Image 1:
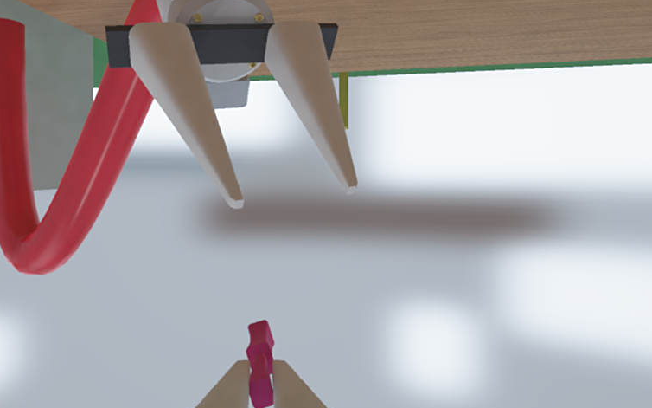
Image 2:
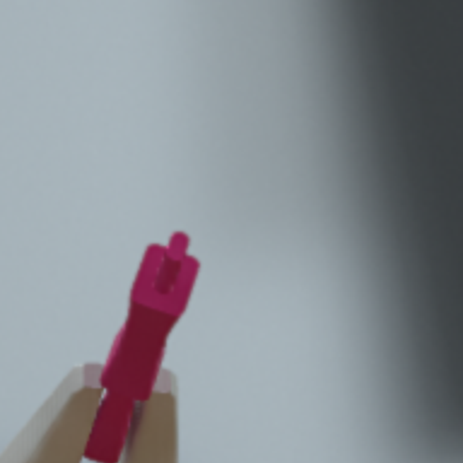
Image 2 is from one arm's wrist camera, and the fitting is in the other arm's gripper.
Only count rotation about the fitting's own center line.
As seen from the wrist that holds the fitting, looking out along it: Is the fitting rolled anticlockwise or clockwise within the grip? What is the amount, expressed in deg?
anticlockwise, 17 degrees
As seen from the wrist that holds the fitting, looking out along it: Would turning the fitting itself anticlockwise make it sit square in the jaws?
no
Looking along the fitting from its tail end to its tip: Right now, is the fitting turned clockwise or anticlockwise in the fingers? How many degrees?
anticlockwise, 17 degrees
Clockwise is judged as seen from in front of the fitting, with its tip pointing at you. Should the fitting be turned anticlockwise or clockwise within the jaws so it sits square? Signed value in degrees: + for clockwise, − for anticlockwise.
-17
